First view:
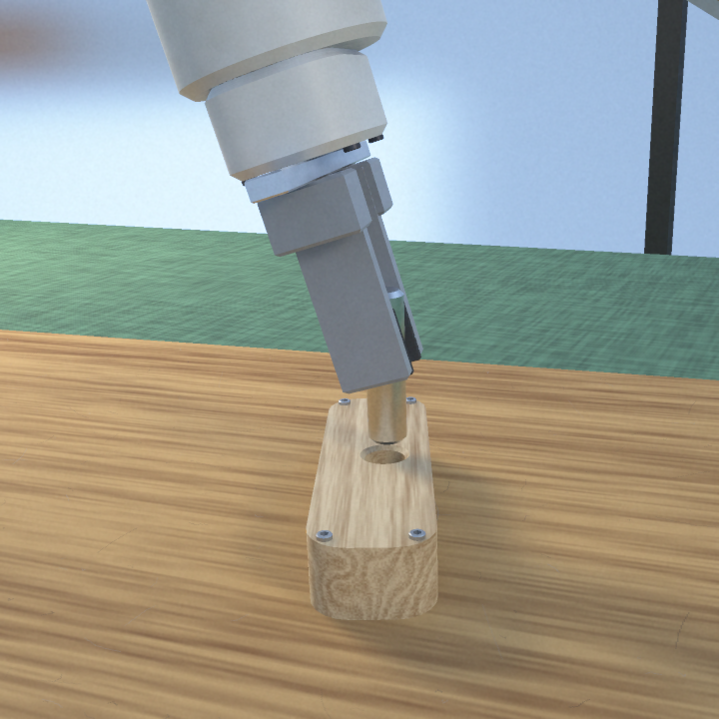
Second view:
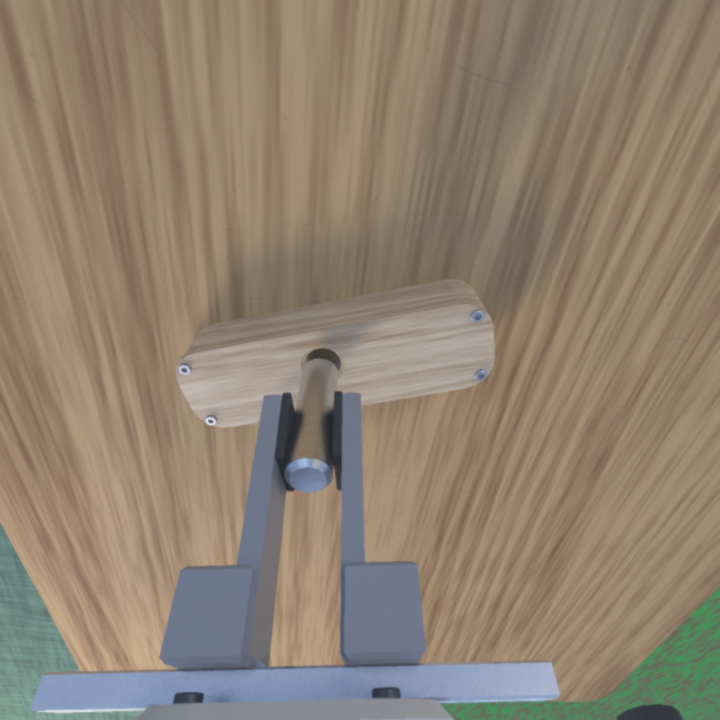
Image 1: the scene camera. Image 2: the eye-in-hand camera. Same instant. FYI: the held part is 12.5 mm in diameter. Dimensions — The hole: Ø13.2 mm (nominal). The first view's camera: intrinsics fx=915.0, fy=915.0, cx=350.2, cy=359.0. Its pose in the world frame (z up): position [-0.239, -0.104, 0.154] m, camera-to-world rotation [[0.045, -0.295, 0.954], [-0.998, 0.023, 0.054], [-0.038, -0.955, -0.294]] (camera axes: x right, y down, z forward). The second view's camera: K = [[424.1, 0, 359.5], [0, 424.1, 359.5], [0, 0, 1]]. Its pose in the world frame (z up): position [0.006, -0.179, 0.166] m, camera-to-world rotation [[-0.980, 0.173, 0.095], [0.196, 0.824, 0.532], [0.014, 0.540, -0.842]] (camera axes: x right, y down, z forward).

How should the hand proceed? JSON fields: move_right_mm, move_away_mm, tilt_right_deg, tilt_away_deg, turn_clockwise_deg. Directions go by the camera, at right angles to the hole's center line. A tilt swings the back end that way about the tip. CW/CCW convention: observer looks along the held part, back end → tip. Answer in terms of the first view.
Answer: {"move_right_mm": -1.1, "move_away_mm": -0.2, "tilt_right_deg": 0, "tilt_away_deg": 0, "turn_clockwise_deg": 0}
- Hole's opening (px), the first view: (384, 454)
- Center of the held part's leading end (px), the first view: (387, 439)
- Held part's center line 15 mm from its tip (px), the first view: (386, 395)
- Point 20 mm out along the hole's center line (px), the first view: (383, 395)
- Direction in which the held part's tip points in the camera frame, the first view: [0.04, 0.96, 0.29]
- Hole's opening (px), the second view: (322, 365)
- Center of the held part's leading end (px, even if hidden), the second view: (320, 371)
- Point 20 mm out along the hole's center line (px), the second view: (319, 399)
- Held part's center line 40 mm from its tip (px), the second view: (311, 454)
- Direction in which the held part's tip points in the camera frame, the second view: [-0.01, -0.54, 0.84]
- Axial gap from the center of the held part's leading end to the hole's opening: 0.005 m
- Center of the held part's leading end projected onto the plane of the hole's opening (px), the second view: (321, 363)
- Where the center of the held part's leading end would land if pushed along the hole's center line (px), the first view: (388, 453)
